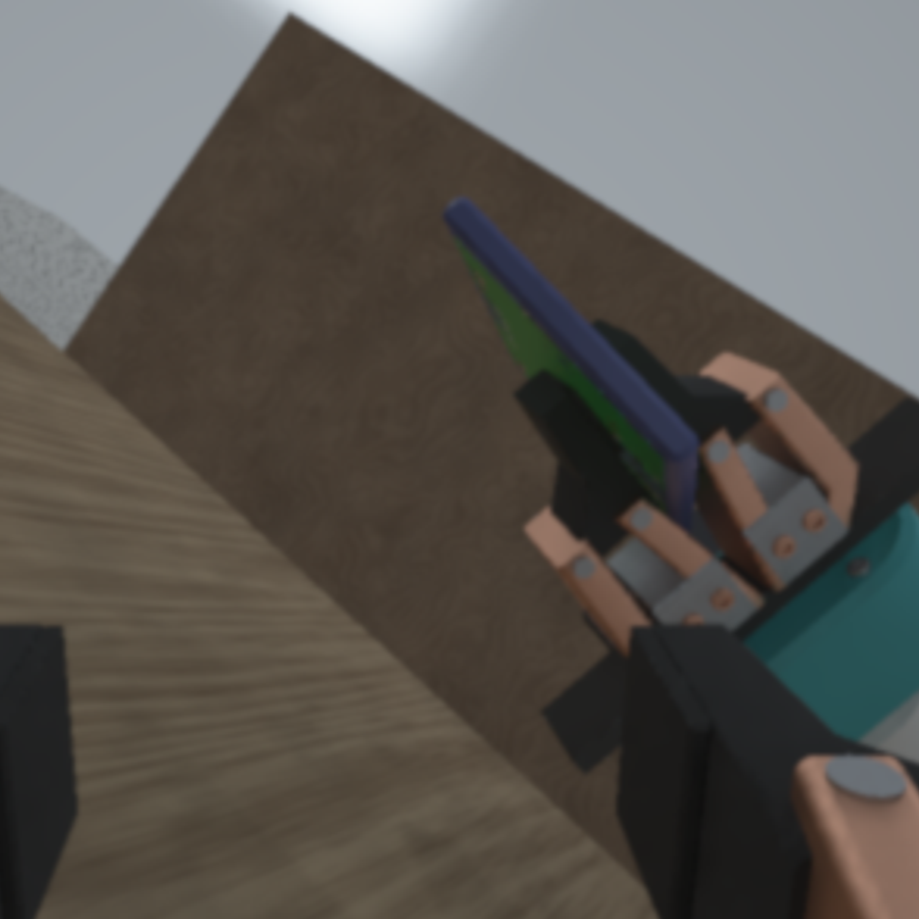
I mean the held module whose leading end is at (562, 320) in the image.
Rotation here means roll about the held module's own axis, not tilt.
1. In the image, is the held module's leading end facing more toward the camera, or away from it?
toward
